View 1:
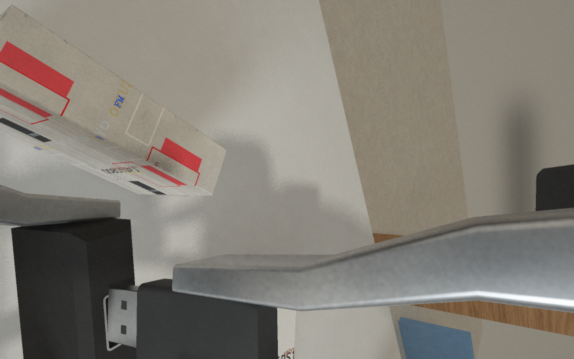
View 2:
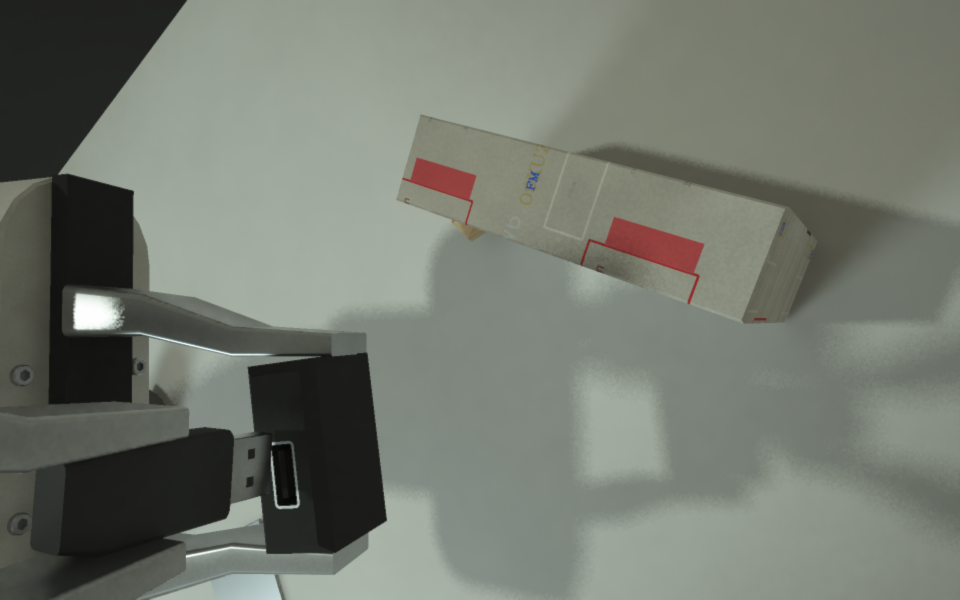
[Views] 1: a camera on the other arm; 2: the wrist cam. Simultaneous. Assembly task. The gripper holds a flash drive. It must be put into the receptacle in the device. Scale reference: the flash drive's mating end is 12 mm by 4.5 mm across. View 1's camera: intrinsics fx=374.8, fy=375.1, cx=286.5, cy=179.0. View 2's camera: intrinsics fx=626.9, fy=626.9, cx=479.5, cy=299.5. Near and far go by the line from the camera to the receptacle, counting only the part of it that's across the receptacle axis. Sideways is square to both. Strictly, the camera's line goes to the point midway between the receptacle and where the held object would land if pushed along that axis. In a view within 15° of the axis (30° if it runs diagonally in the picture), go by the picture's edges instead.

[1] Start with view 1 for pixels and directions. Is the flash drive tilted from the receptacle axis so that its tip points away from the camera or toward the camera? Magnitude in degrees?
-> away, 5 deg

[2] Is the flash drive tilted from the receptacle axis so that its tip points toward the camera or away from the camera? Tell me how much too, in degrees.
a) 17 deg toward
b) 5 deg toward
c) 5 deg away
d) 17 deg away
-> c

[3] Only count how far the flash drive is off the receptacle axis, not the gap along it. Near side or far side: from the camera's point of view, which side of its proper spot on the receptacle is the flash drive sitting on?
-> Near side

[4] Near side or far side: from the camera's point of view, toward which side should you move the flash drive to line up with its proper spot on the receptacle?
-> Far side

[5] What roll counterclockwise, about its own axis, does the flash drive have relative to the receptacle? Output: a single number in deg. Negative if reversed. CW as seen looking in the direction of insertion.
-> -9

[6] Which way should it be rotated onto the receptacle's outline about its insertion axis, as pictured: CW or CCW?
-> CCW
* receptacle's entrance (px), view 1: (115, 319)
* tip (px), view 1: (116, 311)
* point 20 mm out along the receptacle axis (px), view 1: (180, 333)
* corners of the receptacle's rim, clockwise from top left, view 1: (105, 298), (122, 291), (126, 339), (109, 349)
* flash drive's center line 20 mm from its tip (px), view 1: (178, 322)
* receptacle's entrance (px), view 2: (284, 474)
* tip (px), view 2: (263, 462)
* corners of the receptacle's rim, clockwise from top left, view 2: (271, 445), (291, 443), (297, 505), (277, 506)
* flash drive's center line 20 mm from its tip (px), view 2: (179, 479)
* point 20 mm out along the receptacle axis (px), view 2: (211, 501)
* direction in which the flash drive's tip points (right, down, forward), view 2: [0.41, 0.08, 0.91]
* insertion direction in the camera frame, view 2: [0.34, 0.03, 0.94]
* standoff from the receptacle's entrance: 3.2 mm
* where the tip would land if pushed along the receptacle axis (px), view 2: (273, 458)
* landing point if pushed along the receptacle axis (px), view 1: (106, 309)

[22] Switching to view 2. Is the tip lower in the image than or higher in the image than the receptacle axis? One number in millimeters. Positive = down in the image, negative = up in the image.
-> -3.8
